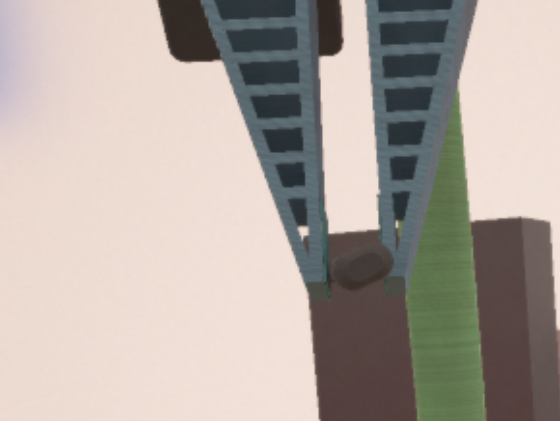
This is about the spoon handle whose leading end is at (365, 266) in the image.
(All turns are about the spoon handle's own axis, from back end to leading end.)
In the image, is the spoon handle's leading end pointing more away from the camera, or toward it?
Toward
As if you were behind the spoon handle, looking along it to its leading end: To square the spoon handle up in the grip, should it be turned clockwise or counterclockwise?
Counterclockwise
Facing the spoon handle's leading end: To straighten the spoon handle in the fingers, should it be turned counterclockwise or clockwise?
Clockwise
